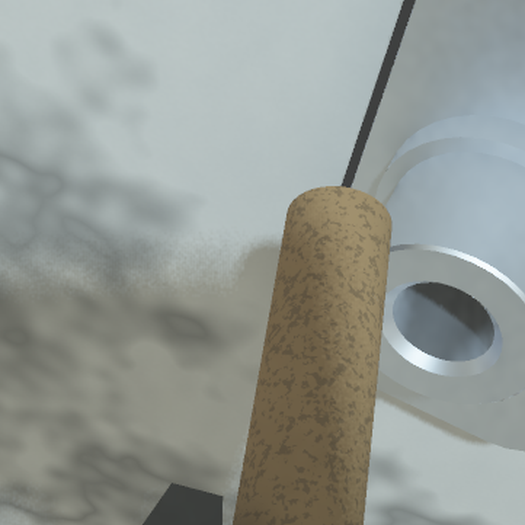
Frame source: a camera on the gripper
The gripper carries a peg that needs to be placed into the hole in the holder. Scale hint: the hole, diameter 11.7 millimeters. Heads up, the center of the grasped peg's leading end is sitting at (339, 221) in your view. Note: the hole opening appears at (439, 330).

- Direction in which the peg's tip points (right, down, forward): [0.13, -0.76, 0.64]
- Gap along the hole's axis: 2 mm
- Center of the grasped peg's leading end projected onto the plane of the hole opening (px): (345, 211)

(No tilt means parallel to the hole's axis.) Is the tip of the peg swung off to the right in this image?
No.

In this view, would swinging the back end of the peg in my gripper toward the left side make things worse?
No

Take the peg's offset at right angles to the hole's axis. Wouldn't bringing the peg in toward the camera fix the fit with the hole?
No

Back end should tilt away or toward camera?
toward

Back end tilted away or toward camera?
away
